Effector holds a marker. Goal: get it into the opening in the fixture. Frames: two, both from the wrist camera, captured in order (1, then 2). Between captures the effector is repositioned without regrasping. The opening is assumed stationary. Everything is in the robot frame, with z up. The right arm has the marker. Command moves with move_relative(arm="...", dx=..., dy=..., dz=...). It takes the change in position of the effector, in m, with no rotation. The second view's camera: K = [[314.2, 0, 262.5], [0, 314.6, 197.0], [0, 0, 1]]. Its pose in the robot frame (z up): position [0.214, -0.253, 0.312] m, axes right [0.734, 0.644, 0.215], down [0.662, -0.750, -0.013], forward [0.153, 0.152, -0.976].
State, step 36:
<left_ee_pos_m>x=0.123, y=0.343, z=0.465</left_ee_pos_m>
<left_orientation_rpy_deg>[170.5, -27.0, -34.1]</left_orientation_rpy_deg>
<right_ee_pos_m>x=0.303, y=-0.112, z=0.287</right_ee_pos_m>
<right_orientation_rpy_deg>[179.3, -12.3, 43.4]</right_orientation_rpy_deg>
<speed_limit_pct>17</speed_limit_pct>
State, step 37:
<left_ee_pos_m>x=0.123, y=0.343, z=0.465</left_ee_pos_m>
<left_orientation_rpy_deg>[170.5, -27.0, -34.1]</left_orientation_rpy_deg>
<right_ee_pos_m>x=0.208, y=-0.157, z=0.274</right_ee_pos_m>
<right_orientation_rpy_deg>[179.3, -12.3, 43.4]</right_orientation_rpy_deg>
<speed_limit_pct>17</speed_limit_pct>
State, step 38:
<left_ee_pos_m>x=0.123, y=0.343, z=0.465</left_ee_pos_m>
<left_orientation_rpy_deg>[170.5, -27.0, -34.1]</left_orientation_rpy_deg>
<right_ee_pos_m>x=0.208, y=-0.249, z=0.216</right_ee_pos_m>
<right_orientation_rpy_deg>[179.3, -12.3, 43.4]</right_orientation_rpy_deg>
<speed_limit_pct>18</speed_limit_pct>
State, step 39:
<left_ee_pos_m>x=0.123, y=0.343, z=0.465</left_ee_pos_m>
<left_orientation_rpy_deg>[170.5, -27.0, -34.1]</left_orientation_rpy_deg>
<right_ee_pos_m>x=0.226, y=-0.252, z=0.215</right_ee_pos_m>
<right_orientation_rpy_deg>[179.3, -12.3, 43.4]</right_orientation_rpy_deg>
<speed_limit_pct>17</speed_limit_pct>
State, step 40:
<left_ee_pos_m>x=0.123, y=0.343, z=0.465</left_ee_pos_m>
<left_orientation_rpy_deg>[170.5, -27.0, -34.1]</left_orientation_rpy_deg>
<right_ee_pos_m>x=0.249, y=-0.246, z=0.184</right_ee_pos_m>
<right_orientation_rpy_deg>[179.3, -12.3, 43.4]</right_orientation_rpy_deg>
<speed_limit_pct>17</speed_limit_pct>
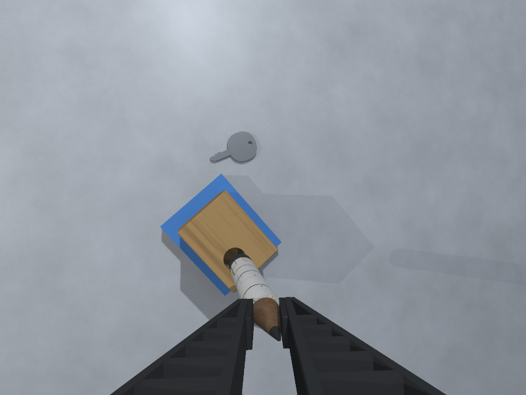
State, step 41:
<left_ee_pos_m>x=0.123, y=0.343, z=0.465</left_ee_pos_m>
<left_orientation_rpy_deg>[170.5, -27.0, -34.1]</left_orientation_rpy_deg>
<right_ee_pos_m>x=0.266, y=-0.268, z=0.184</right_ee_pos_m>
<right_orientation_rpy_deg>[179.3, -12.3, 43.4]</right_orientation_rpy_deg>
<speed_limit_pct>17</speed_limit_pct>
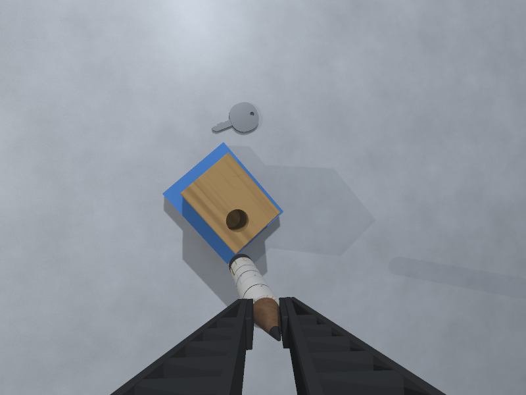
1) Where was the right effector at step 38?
x=0.208, y=-0.249, z=0.216
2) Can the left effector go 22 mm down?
move_relative(arm="left", dx=0.000, dy=0.000, dz=-0.022)
